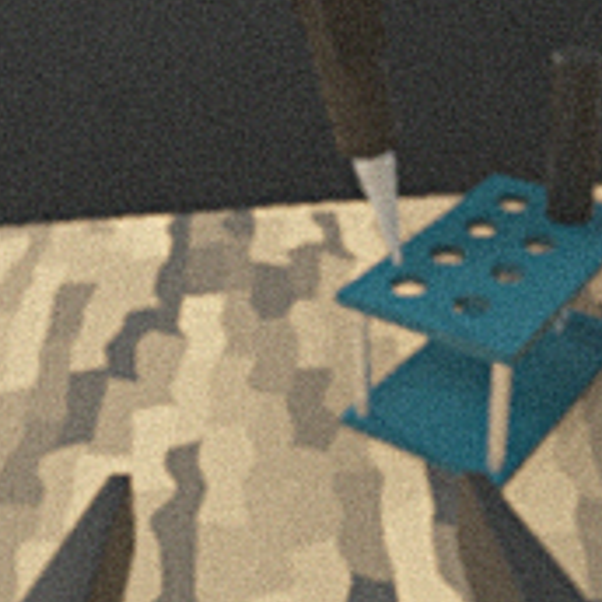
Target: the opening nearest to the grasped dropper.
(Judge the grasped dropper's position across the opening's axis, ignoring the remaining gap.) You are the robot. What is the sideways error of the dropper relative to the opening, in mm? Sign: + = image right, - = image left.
-3.3 mm
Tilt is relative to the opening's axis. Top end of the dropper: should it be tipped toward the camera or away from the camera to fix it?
away
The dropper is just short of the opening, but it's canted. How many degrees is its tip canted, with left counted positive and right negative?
-8.4°
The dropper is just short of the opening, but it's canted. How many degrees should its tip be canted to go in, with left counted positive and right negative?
+8.4°
